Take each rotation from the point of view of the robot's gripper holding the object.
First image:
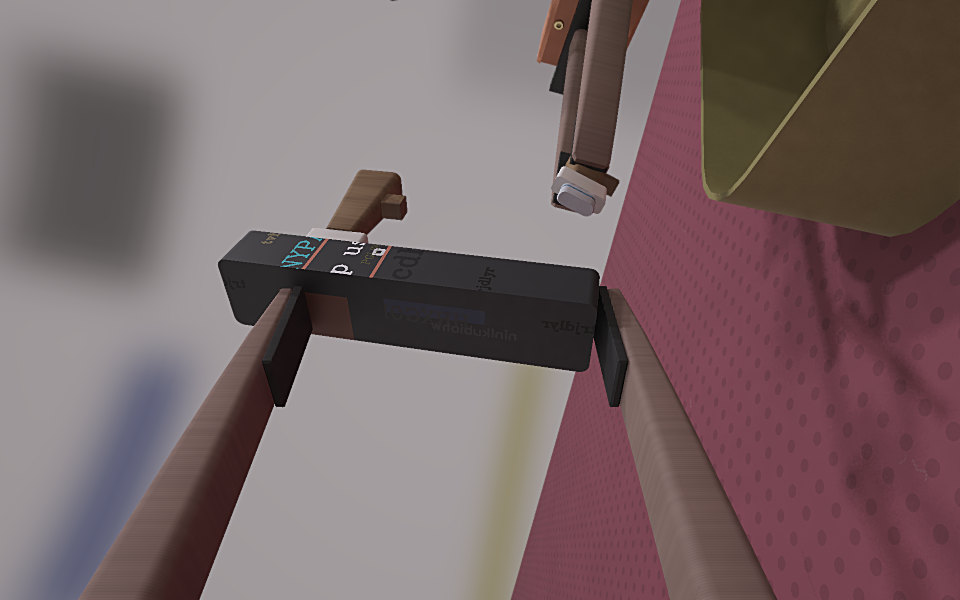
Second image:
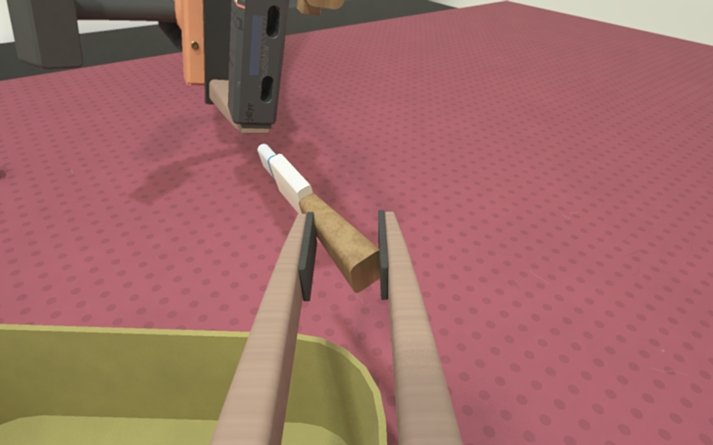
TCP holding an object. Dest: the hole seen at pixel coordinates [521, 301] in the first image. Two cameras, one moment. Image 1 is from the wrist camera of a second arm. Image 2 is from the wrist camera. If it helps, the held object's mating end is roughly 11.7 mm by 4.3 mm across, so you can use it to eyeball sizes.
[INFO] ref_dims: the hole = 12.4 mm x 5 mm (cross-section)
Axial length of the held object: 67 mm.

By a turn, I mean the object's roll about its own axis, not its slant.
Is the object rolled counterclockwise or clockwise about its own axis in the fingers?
Counterclockwise
